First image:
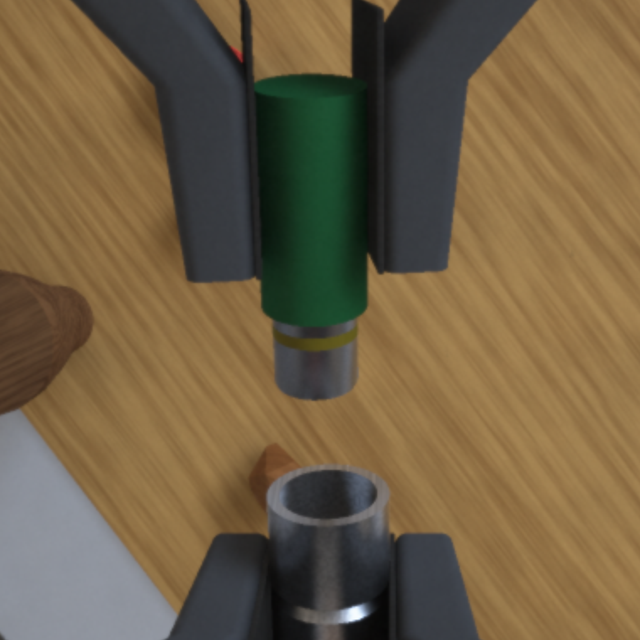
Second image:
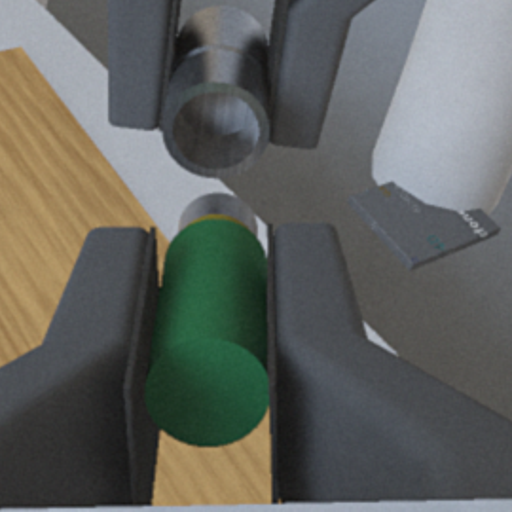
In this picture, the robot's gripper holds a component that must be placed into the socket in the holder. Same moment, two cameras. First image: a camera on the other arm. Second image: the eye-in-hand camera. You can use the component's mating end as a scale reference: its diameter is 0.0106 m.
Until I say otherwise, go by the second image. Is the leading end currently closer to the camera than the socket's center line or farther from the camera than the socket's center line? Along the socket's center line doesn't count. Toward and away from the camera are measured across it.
Farther
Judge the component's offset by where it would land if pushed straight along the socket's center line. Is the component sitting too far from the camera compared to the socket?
Yes
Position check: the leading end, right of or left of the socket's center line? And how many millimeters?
Right, 1 mm
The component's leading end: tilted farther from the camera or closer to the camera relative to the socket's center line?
Farther
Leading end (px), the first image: [316, 381]
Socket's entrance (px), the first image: [328, 493]
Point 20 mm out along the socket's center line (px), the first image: [325, 342]
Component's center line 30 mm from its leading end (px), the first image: [311, 150]
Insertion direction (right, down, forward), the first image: [0.00, 0.94, 0.33]
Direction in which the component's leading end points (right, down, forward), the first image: [-0.01, 0.92, 0.40]
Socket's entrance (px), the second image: [215, 131]
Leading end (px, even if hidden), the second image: [218, 227]
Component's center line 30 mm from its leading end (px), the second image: [210, 352]
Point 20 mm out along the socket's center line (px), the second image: [210, 203]
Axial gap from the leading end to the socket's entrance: 11 mm
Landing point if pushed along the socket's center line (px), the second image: [220, 185]
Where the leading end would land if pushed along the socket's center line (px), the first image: [318, 460]
